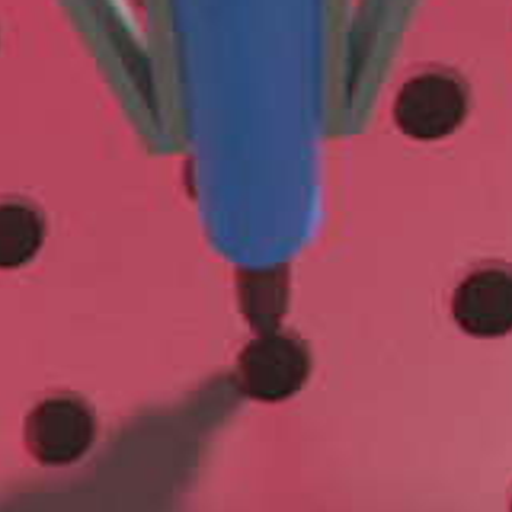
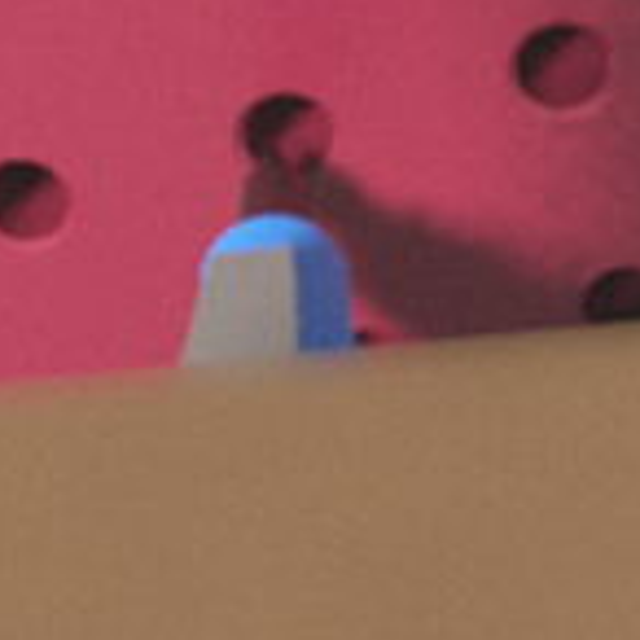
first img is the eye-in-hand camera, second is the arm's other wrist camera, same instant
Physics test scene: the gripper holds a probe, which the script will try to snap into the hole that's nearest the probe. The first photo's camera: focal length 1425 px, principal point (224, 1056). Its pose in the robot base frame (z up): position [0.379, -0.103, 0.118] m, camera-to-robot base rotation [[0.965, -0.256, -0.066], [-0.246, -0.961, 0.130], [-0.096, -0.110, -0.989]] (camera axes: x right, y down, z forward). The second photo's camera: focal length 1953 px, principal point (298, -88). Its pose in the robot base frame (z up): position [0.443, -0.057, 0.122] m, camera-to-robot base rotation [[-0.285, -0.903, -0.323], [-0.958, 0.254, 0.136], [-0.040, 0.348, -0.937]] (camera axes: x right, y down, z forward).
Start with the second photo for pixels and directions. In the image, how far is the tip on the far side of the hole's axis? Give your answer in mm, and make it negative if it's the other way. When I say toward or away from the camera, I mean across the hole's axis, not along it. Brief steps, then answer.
The second photo: tip at (272, 151), hole at (287, 140)
The first photo: tip at (266, 344), hole at (269, 364)
Let g be the gap along the axis, d the offset away from the second photo's camera, and s the offset to the right in the second photo
s ≈ -0.9 mm
In the second photo it looks 0.8 mm out along the axis: 0.46 g + 0.89 d + 0.01 s = 0.8
In the first photo it looks -0.1 mm across the axis (right is positive): -0.97 d - 0.23 s = -0.1
Solving: g = 1.1 mm, d = 0.3 mm
So: +0.3
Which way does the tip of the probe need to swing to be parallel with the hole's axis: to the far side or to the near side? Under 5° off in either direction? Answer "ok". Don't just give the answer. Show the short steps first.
If it were straight, the probe would be seen about 28° from end-on
It's seen about 25° from end-on
Its back end leans 28 - 25 = 3° to the near side, so its tip points to the far side
So: ok
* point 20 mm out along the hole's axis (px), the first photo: (250, 188)
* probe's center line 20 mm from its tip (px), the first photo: (256, 179)
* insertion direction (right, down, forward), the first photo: [0.10, 0.11, 0.99]
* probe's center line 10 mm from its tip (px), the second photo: (273, 224)
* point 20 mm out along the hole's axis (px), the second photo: (271, 306)
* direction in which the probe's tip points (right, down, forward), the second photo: [-0.02, -0.31, 0.95]
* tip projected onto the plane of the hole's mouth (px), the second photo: (273, 142)
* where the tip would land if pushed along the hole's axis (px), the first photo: (267, 353)
